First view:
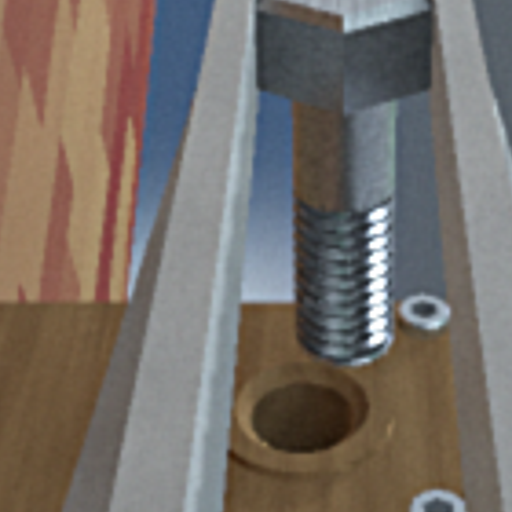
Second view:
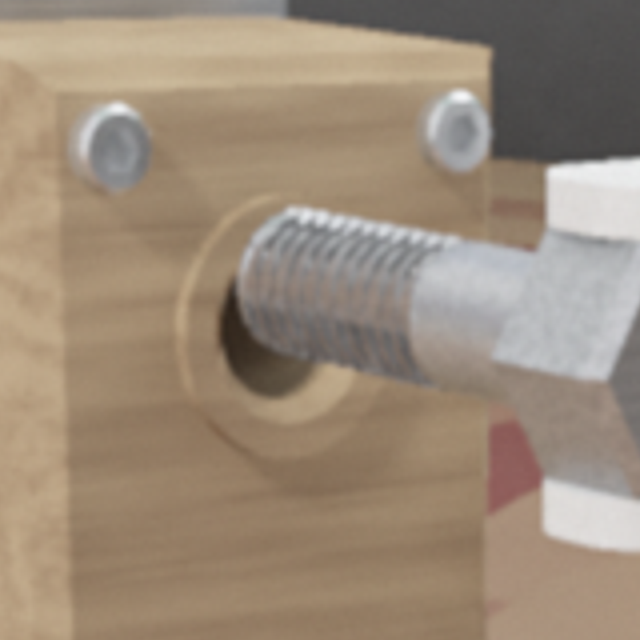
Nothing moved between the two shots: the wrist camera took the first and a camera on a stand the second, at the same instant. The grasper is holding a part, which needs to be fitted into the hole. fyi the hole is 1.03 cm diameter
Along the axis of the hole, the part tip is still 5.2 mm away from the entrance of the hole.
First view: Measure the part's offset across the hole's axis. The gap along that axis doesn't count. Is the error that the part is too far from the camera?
Yes
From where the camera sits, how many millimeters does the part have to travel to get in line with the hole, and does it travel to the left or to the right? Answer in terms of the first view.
4.2 mm, to the left
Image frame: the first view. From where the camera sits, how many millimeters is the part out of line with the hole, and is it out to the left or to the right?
4.2 mm, to the right
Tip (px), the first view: (343, 338)
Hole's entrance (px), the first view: (302, 406)
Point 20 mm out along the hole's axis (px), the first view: (300, 237)
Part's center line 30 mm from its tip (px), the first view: (343, 74)
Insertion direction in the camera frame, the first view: [0.00, 0.91, 0.41]
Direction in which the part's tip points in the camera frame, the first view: [0.00, 0.91, 0.41]
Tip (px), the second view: (294, 281)
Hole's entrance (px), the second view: (293, 328)
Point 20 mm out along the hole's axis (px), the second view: (480, 370)
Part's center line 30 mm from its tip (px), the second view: (591, 344)
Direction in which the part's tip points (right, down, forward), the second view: [-0.73, -0.26, 0.63]
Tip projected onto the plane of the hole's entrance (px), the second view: (246, 271)
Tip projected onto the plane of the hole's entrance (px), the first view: (343, 379)
